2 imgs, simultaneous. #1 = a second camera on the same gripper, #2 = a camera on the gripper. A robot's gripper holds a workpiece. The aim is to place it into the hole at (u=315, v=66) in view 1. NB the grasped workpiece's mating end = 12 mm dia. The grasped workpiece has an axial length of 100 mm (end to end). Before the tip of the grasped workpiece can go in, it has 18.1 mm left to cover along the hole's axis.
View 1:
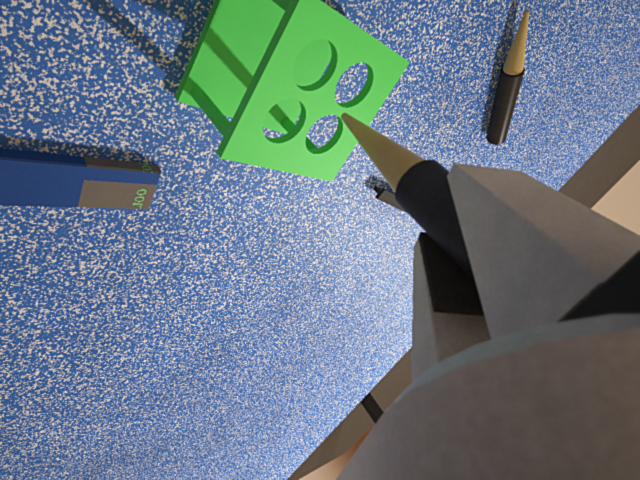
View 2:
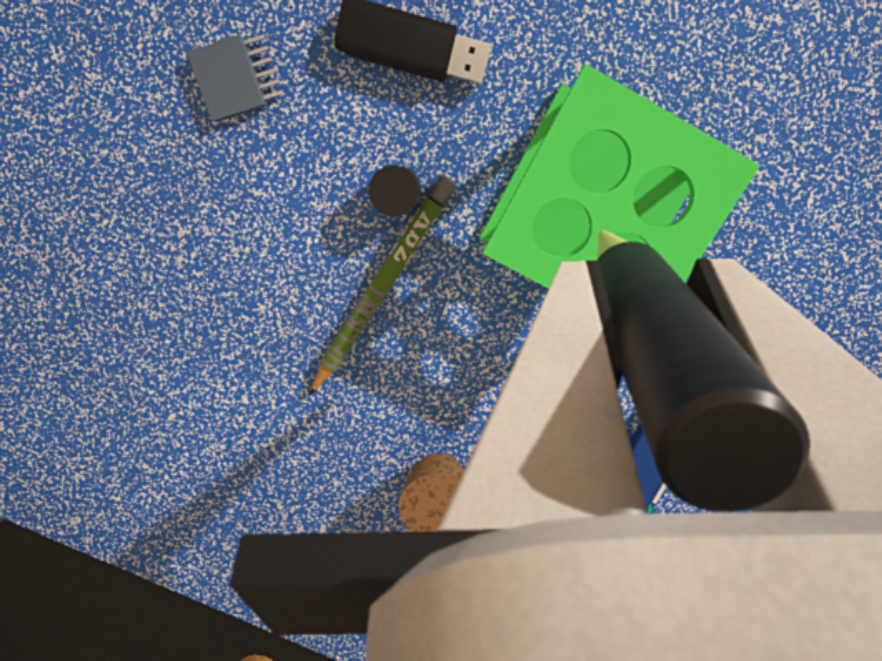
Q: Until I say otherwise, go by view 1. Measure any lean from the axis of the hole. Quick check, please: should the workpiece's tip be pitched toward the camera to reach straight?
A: Yes

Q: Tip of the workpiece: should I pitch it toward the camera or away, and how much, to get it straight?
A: Toward, 8°

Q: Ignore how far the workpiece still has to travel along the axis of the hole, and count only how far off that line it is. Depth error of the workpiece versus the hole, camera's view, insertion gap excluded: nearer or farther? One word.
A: farther

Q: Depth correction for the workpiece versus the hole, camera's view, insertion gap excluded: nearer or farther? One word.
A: nearer
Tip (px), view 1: (344, 116)
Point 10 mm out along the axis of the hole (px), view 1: (333, 81)
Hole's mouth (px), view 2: (562, 228)
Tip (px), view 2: (603, 234)
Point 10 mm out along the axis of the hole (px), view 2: (568, 232)
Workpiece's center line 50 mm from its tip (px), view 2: (639, 296)
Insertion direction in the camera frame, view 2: [0.02, -0.27, 0.96]
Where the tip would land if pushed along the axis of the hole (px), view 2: (588, 227)
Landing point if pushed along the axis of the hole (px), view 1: (313, 87)
